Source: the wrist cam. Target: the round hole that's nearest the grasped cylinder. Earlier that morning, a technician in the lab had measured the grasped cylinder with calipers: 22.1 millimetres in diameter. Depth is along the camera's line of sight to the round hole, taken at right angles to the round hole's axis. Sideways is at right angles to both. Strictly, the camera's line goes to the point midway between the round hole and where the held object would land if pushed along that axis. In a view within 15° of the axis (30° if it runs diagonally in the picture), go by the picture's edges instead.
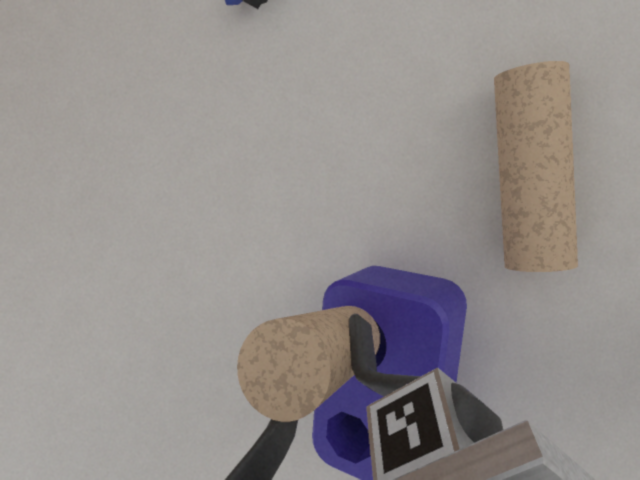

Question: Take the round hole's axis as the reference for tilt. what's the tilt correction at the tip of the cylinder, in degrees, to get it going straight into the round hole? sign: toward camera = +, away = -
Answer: +17°
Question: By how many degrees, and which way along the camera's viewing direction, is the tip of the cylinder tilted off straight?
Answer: 17° away from the camera
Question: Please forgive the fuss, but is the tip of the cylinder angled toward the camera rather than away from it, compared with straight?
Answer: No
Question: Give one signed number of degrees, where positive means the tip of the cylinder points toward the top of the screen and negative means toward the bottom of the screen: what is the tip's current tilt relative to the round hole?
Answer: -2
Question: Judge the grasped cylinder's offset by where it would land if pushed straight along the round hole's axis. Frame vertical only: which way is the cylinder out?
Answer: Toward the top
